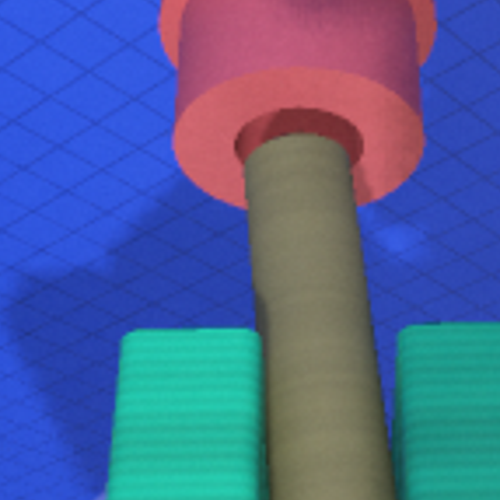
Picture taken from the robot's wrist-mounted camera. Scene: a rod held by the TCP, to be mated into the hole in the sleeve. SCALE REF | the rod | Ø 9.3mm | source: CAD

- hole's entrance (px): [299, 147]
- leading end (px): [295, 156]
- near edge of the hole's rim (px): [299, 107]
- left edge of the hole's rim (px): [234, 147]
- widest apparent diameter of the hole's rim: 130 px
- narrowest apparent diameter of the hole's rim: 76 px
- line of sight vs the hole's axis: 54°
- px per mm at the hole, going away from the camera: 6.5
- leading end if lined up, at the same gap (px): [299, 178]
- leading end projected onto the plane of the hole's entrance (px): [295, 124]
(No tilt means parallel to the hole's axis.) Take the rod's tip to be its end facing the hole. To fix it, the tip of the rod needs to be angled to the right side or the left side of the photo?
It needs to be angled to the right side.
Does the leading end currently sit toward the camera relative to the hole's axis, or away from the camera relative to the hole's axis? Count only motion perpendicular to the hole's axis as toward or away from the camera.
toward
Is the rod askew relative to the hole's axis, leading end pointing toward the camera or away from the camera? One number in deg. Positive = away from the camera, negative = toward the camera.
1
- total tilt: 5°
